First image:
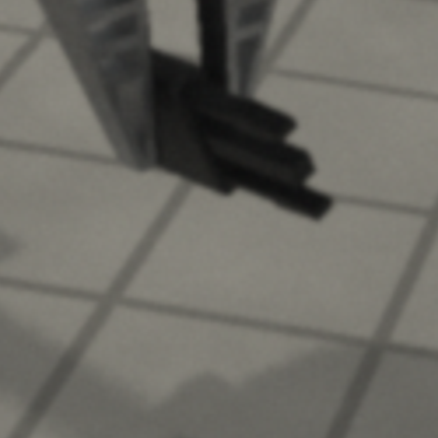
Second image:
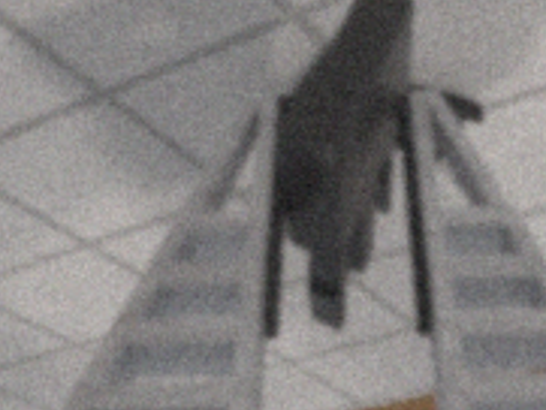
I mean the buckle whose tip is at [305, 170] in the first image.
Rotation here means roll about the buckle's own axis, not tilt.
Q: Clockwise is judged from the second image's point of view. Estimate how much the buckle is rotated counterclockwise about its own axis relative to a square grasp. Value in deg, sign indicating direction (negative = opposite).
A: -24.0
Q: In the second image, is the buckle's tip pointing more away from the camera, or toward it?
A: Away
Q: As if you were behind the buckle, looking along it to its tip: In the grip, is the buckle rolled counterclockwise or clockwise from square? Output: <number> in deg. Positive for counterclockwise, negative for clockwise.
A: -24.0
